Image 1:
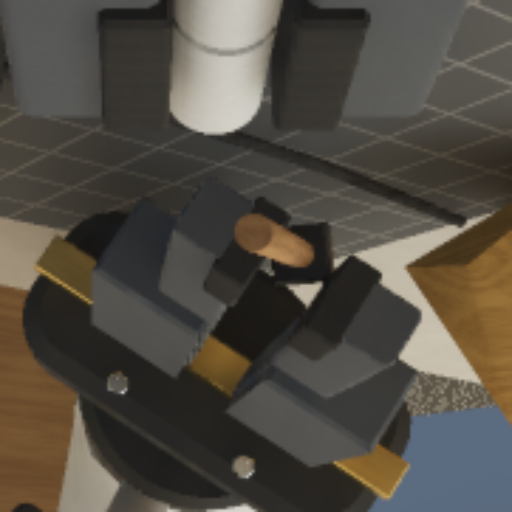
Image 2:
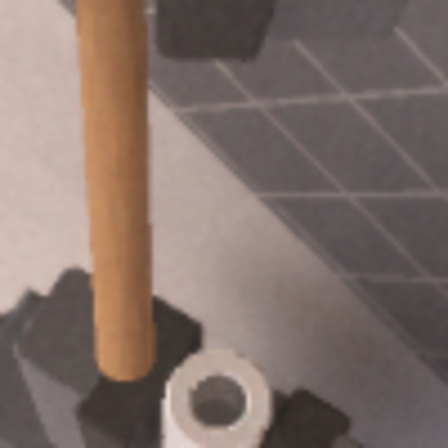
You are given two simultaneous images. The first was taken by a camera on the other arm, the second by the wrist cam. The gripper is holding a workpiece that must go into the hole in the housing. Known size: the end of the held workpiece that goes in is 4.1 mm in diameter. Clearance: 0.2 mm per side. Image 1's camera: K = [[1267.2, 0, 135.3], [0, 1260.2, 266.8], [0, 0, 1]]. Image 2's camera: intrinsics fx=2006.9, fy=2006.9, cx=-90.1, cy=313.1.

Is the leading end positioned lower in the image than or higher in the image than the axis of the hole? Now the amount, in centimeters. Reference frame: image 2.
0.04 cm lower
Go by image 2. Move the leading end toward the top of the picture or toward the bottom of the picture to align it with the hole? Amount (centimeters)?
0.04 cm up
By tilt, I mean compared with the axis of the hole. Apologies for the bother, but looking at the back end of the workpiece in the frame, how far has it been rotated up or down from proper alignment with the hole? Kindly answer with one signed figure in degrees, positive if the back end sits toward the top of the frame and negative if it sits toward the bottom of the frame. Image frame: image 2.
+24°
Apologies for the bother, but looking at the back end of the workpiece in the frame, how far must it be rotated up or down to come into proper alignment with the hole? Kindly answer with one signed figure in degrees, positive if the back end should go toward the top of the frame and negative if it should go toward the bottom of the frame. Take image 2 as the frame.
-24°
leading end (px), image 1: (253, 232)
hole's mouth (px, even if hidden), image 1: (212, 93)
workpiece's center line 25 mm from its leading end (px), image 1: (279, 244)
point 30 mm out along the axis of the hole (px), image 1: (193, 224)
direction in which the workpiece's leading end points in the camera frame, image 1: [-0.22, -0.03, -0.97]
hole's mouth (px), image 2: (219, 400)
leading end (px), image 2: (125, 357)
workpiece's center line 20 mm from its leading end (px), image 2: (118, 179)
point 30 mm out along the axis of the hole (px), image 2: (233, 326)
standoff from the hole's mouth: 2.17 cm
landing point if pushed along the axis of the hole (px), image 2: (128, 407)
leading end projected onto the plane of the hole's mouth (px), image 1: (278, 137)
